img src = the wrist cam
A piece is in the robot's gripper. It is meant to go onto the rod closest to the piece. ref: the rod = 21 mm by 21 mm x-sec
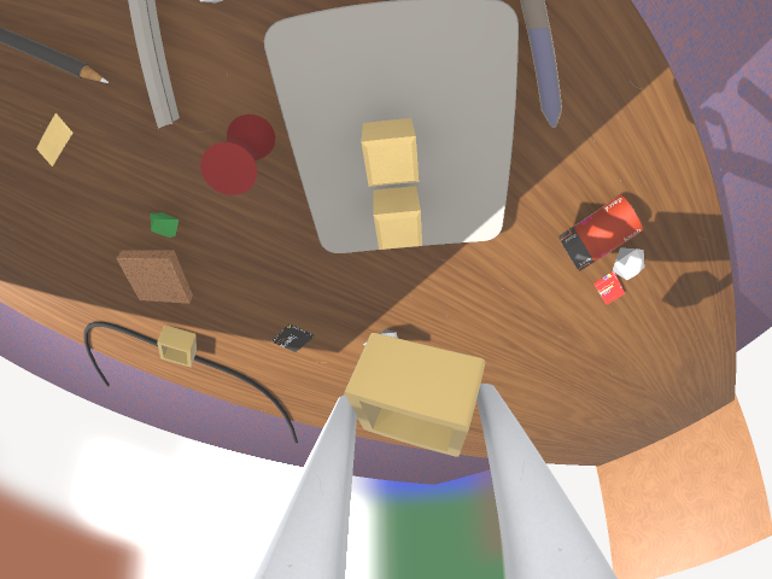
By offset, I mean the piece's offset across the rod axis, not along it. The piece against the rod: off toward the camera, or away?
toward the camera
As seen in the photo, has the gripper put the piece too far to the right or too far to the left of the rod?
It has put it too far to the right.
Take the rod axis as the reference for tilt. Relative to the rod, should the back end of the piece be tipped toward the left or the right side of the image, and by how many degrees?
Toward the right side, 21 degrees
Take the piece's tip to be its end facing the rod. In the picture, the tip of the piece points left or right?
right
